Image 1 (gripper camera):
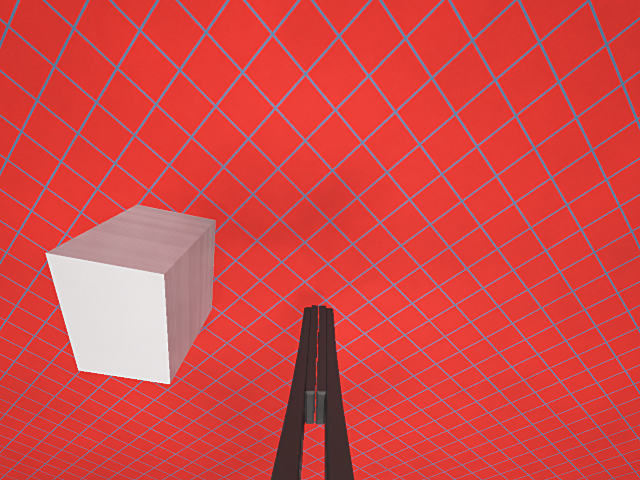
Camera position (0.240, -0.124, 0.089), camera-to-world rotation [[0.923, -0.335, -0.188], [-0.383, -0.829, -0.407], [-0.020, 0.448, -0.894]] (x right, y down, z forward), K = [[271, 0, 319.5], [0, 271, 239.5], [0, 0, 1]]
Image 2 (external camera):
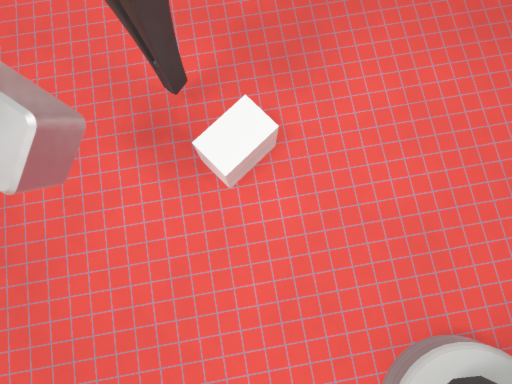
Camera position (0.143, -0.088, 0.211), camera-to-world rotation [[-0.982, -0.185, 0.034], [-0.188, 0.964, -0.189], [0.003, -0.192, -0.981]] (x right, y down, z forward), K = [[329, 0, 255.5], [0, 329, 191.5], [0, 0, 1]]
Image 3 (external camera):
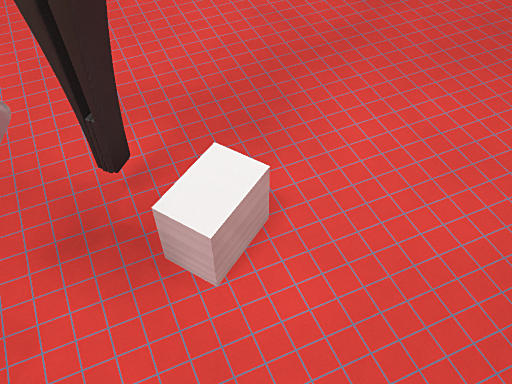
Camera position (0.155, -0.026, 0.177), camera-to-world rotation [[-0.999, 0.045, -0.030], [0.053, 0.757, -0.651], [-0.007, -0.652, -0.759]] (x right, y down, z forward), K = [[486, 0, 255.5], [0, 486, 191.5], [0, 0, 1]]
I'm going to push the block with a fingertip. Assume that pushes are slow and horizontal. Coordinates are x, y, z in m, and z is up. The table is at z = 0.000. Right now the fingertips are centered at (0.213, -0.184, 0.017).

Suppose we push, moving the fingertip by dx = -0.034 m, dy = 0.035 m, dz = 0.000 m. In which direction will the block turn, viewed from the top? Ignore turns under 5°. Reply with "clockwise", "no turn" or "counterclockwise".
counterclockwise

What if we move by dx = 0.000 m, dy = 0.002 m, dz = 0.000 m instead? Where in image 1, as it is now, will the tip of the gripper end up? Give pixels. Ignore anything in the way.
(315, 314)

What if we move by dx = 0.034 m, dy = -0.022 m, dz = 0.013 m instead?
(445, 368)

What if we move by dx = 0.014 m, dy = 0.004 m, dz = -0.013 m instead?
(349, 277)

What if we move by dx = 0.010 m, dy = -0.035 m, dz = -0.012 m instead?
(372, 350)

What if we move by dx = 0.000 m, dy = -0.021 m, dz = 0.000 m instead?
(340, 359)

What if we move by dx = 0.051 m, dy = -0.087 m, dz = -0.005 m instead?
(495, 416)
